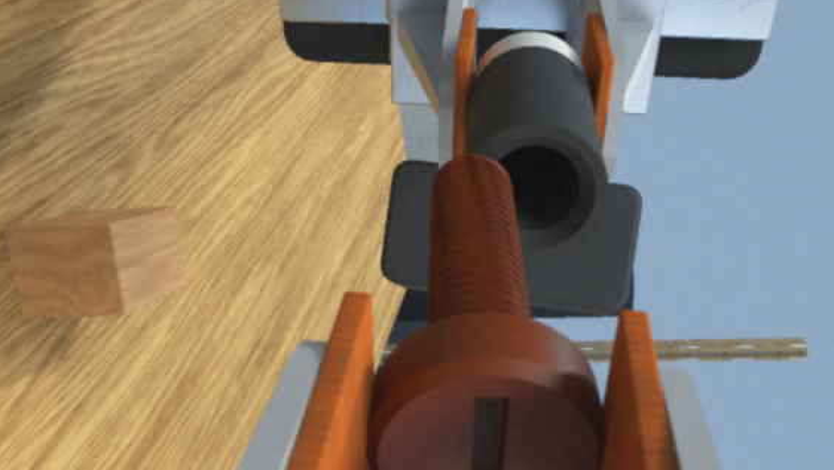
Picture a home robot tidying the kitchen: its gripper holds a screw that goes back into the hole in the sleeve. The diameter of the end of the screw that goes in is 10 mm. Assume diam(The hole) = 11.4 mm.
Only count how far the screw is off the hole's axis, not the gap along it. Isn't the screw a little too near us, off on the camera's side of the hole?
Yes
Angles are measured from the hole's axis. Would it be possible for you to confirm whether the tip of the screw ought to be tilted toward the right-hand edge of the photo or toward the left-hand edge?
It ought to be tilted toward the right-hand edge.
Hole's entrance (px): [533, 195]
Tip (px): [471, 190]
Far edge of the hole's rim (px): [531, 237]
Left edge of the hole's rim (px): [486, 195]
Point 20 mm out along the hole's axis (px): [537, 281]
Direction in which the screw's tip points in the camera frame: [0.00, -0.61, 0.79]
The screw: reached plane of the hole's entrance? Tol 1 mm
Yes
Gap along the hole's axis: 0.4 mm
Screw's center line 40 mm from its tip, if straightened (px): [453, 398]
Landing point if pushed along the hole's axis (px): [471, 188]
